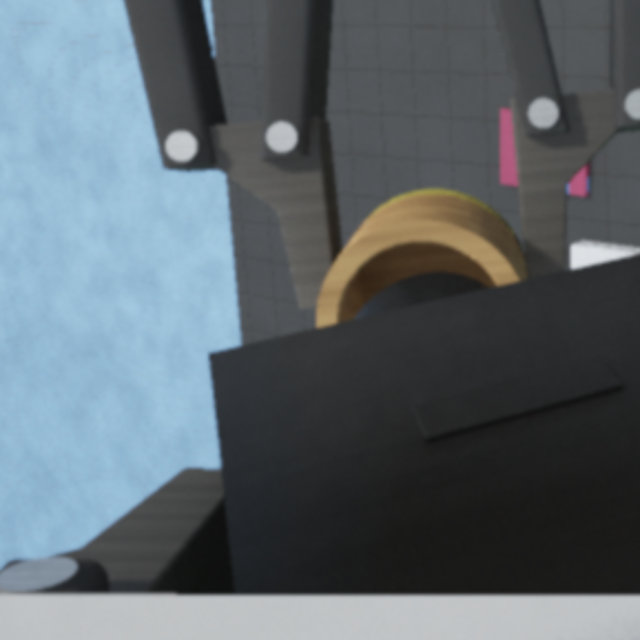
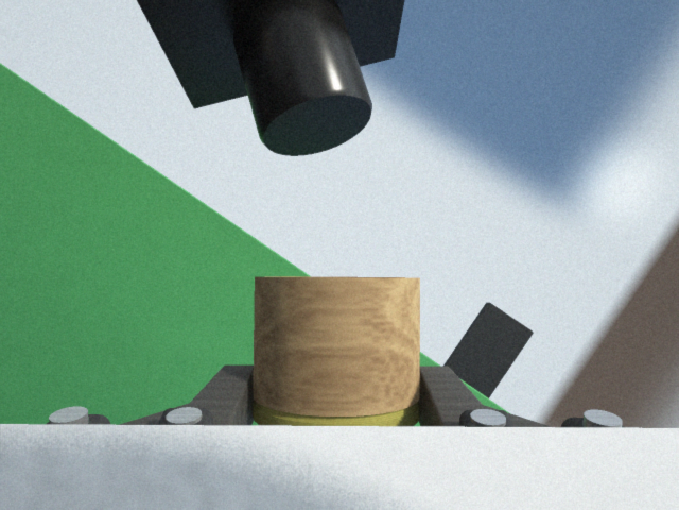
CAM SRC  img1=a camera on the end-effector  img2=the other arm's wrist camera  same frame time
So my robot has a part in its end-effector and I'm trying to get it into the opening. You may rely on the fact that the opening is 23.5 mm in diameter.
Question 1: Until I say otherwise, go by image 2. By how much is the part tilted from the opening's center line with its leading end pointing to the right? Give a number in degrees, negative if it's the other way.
16

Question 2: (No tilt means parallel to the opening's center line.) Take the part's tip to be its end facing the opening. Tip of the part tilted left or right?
Right

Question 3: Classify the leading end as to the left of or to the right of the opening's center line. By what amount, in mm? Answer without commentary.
3.7 mm left

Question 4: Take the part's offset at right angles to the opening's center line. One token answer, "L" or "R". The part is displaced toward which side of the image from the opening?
L

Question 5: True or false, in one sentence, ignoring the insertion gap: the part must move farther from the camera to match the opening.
True, it must move farther from the camera.

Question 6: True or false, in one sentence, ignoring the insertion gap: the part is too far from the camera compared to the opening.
False, it is not too far from the camera.

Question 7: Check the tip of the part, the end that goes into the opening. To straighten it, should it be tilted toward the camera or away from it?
Away from it

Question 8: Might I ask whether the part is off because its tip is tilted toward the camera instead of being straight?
Yes
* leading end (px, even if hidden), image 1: (429, 349)
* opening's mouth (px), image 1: (423, 323)
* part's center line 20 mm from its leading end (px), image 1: (474, 439)
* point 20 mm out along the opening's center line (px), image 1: (408, 371)
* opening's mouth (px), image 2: (337, 277)
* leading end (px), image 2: (318, 128)
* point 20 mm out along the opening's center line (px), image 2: (338, 168)
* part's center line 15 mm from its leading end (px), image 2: (295, 56)
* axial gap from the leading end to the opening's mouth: 26.1 mm
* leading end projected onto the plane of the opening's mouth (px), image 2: (316, 277)
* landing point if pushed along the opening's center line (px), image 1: (444, 289)

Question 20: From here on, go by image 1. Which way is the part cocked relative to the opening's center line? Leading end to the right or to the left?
left

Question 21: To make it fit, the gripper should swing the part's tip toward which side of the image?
Right
